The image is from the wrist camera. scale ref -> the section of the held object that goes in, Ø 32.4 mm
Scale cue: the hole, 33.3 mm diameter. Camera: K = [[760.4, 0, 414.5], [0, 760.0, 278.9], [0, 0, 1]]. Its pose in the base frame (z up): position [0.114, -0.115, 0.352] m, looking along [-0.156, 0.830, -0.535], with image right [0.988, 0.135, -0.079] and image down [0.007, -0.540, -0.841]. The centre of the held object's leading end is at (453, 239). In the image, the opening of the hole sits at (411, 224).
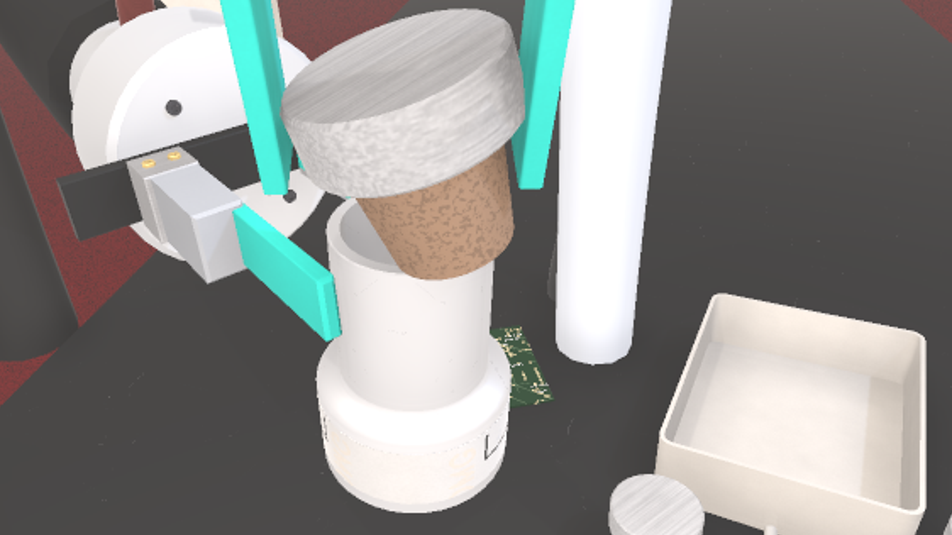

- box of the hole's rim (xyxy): [339, 188, 482, 266]
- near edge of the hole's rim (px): (409, 266)
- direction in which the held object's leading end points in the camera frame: [0.31, 0.75, 0.58]
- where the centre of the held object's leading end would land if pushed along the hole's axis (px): (453, 255)
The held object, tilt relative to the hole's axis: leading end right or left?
right
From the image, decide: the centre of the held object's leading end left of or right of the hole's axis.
right
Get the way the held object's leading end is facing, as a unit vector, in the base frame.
[0.22, 0.12, -0.97]
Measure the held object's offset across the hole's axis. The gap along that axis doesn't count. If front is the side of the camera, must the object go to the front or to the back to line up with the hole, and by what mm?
To the back, 13 mm.
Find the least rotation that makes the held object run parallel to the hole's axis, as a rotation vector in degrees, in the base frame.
[-3, 17, 1]
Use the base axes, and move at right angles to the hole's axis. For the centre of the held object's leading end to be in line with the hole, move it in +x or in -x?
-x
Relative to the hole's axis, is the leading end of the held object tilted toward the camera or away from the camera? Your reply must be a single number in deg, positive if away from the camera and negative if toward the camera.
+1
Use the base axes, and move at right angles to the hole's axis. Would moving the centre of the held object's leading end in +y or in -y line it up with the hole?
+y
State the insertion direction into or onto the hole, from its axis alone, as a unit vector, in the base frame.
[-0.08, 0.07, -0.99]
